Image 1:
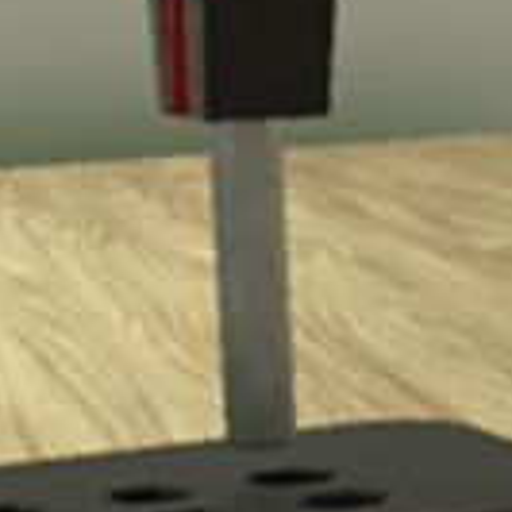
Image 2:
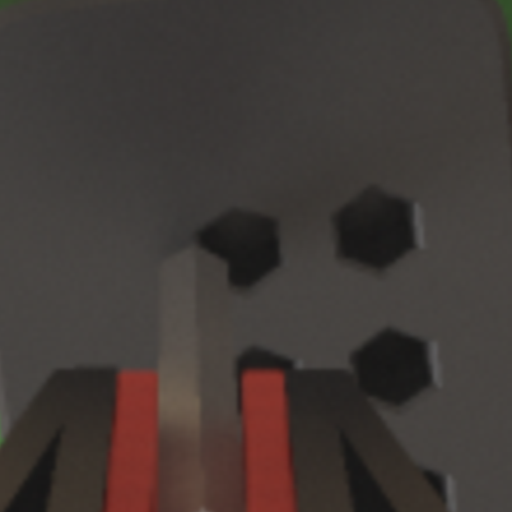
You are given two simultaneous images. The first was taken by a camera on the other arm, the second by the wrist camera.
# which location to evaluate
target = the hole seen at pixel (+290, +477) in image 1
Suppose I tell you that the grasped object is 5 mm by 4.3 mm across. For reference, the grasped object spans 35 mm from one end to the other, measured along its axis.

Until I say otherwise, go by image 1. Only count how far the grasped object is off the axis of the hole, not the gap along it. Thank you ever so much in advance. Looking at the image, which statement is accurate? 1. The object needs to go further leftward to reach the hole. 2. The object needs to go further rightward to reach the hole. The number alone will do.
2
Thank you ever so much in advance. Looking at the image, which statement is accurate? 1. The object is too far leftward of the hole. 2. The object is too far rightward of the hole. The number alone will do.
1
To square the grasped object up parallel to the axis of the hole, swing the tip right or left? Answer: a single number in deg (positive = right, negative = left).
0
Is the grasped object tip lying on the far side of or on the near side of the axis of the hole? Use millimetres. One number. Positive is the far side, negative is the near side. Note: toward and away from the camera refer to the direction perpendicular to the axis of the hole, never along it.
2.9
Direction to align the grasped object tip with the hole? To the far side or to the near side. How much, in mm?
near side, 2.9 mm
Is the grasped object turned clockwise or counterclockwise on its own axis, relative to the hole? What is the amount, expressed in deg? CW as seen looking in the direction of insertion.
clockwise, 8°
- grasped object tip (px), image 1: [261, 443]
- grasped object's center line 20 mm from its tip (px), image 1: [245, 149]
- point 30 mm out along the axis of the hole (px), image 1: [266, 26]
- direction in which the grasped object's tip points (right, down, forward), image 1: [0.06, 0.98, 0.18]
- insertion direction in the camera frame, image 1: [0.06, 0.98, 0.18]
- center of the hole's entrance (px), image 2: [241, 251]
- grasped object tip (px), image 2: [193, 278]
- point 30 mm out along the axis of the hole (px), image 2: [262, 468]
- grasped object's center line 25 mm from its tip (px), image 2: [199, 459]
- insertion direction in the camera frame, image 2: [-0.03, -0.23, 0.97]
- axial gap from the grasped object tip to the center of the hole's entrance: 1.9 mm
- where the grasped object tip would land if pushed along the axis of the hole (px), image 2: [193, 267]
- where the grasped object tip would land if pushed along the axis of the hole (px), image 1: [263, 470]
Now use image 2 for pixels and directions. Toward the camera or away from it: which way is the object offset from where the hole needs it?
Away
